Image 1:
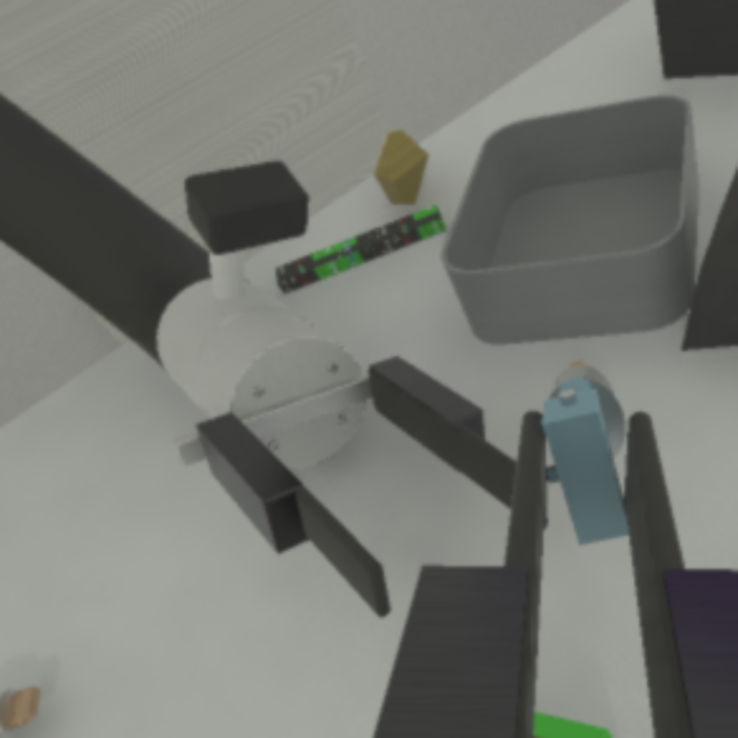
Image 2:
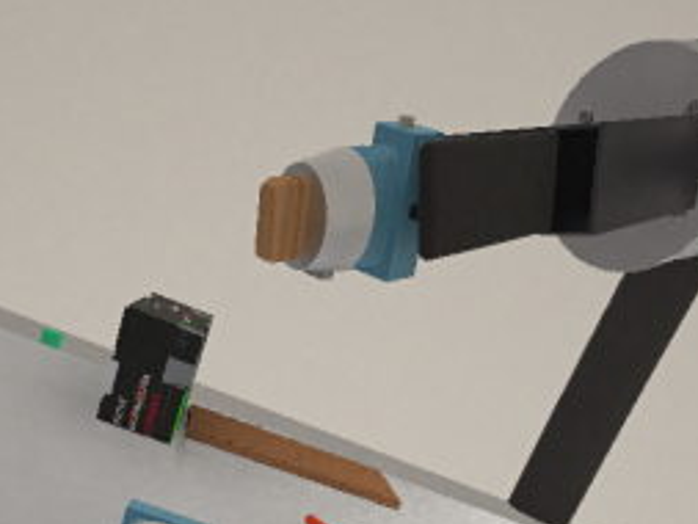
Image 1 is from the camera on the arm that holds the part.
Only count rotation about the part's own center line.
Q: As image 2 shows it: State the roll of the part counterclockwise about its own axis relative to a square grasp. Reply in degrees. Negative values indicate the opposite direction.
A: -15
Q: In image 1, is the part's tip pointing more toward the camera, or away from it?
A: away
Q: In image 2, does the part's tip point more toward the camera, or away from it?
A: toward
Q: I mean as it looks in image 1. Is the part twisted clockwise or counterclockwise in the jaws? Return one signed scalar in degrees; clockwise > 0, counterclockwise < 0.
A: -15
